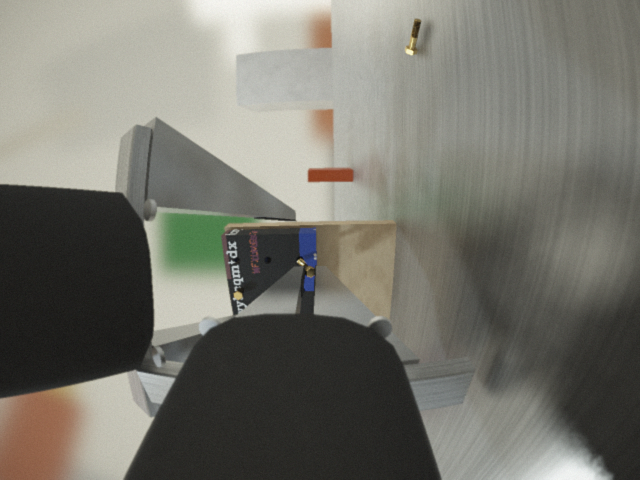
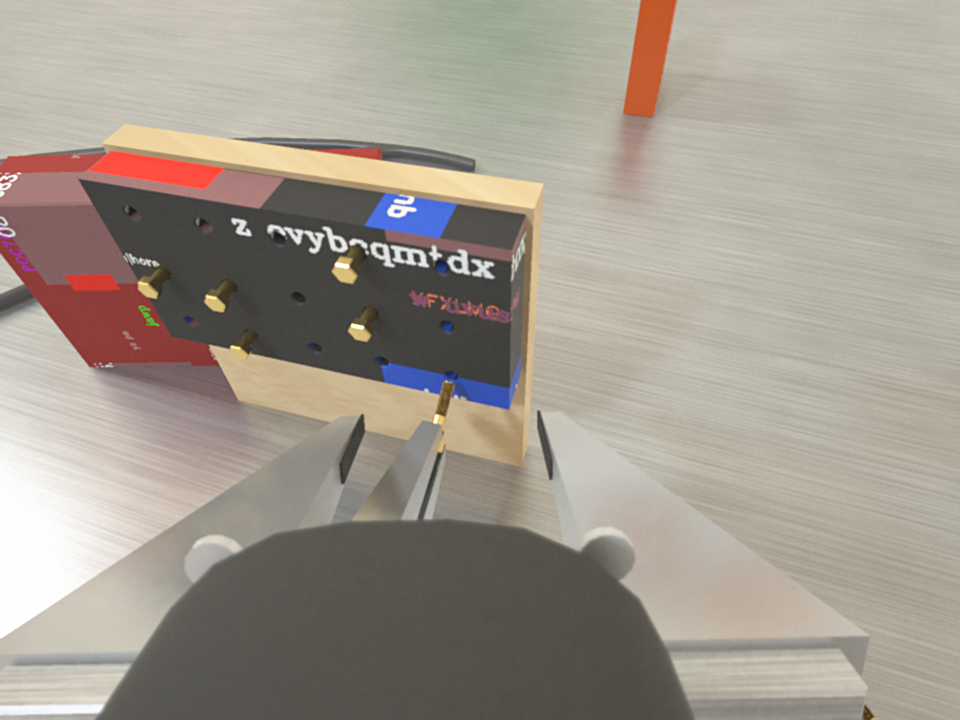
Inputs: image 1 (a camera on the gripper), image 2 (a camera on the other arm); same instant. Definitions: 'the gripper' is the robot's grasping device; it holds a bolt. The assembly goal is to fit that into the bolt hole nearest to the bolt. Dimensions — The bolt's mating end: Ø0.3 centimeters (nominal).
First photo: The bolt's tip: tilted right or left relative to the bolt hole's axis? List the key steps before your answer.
Tip at [300, 261]
10 mm back along its center line: [306, 267]
If it were straight, that would be at [298, 268]
The difference has a component of 7.5 px right
At about 2.07 px/mm, that's 7.5 / 2.07 = 3.6 mm
Its tail end leans asin(3.6 / 10) = 21° that way, so its tip points left
Final answer: Left
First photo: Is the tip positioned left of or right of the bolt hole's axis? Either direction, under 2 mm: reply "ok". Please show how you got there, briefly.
Tip at [300, 261], bolt hole at [300, 259]
Gap along the axis ≈ 2.0 mm
Pushed straight in, it lands at [300, 259]
Its miss has a component of 0.0 px right
Scale that way ≈ 1.92 px/mm
Offset = 0.0 / 1.92 = 0.0 mm
Final answer: ok
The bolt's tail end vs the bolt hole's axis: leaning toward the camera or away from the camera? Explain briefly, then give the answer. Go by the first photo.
Tip at [300, 261]
10 mm back along its center line: [306, 267]
If it were straight, that would be at [298, 268]
The difference has a component of 1.6 px toward the camera
At about 1.91 px/mm, that's 1.6 / 1.91 = 0.8 mm
Its tail end leans asin(0.8 / 10) = 5° that way, so its tip points away from the camera
Final answer: Toward
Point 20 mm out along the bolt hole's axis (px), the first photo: [297, 275]
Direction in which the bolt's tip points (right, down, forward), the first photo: [-0.38, -0.26, 0.89]
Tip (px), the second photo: [449, 383]
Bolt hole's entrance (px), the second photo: [451, 376]
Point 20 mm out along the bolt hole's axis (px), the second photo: [423, 446]
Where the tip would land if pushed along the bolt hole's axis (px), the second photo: [451, 376]
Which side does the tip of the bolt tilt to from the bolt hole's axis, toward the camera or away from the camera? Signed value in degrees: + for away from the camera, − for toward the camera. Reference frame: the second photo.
-21
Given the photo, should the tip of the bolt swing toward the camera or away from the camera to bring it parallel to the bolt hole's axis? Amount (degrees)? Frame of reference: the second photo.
Away, 21°
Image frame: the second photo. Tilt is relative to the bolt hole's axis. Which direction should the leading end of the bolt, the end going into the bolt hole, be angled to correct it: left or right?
right
